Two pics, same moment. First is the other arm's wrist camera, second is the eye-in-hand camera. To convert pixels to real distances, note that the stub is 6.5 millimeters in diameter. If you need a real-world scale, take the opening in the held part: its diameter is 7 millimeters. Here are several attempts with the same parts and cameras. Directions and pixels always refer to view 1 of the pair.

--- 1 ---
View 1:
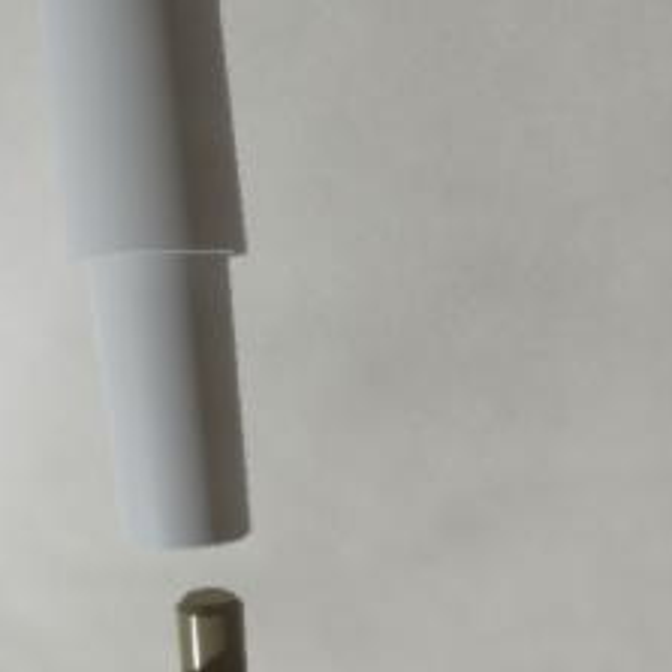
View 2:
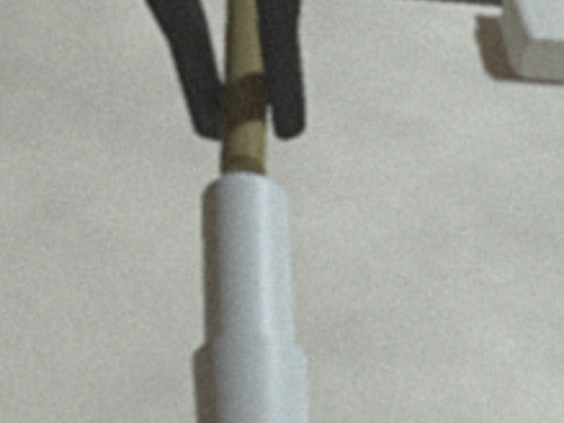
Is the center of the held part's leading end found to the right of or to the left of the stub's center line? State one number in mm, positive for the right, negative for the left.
-1.5
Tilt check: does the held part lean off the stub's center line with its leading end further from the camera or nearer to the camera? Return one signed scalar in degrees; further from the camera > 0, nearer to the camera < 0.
-6
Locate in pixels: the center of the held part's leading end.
(188, 537)

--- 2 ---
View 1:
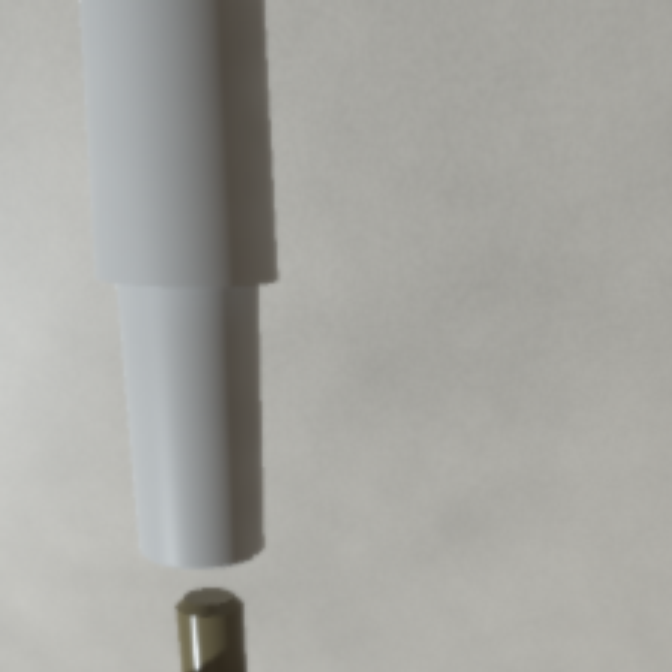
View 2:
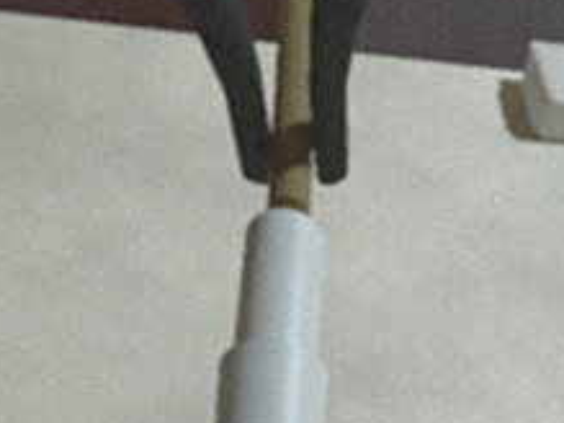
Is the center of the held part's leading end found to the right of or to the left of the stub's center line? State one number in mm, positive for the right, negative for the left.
-0.3
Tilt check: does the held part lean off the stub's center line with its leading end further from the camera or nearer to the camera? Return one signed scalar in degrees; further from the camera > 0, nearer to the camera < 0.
2
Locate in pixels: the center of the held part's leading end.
(202, 549)

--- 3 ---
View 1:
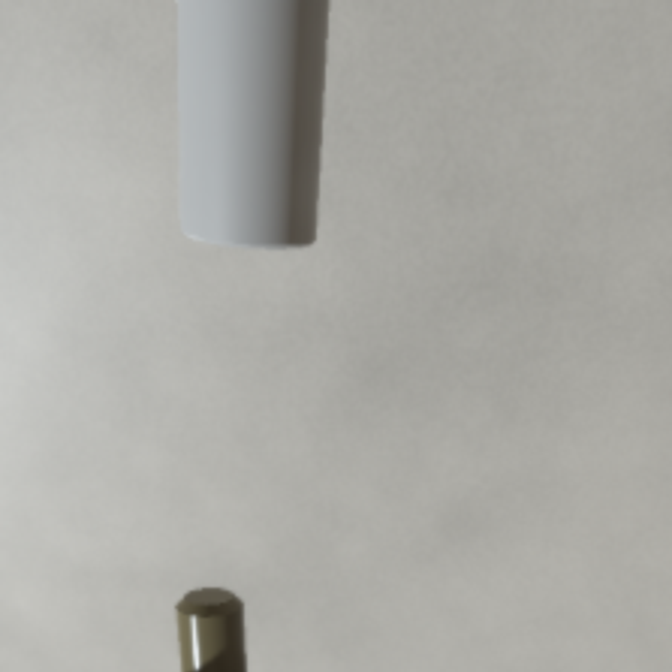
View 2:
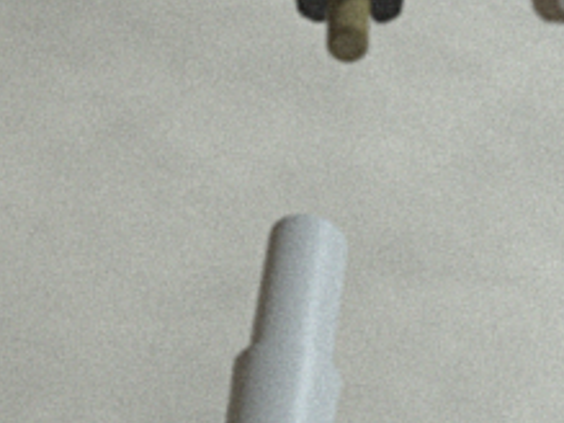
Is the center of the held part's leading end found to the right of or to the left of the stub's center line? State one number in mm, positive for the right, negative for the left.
5.3
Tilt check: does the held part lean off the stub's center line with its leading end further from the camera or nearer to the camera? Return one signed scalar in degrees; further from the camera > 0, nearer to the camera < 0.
7
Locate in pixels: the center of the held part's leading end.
(248, 237)

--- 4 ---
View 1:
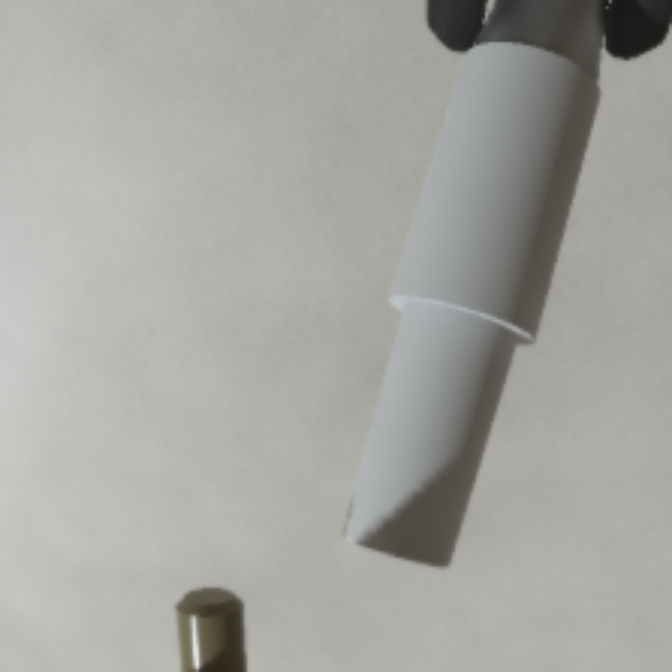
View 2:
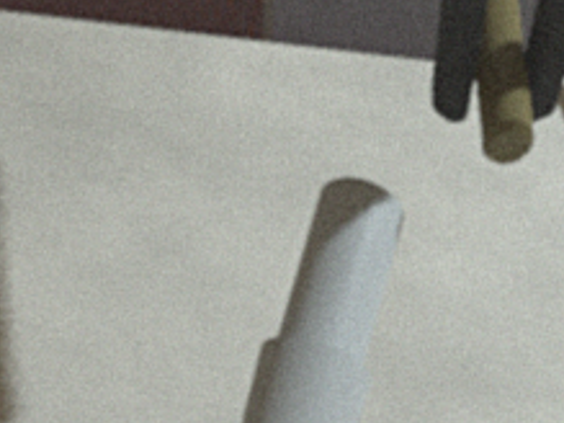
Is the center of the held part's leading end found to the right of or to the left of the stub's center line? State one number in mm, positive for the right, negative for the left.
18.2
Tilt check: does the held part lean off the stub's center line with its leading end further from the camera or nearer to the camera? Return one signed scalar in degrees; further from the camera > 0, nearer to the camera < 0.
-12
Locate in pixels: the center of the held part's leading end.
(394, 552)
